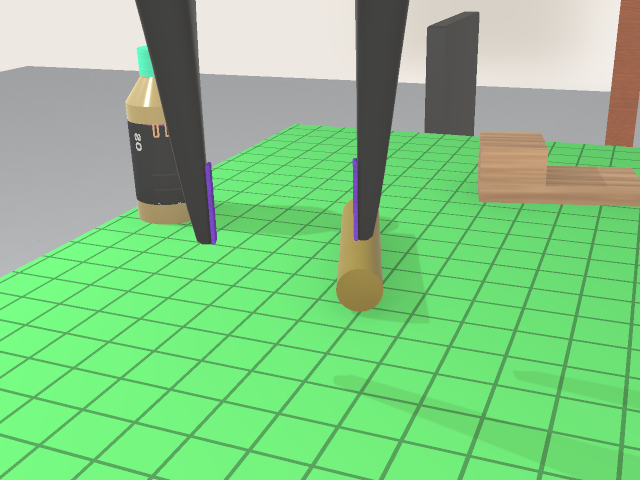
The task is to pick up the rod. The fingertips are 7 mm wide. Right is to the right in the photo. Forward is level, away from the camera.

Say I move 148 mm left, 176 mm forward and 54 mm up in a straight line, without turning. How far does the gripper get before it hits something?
All the way
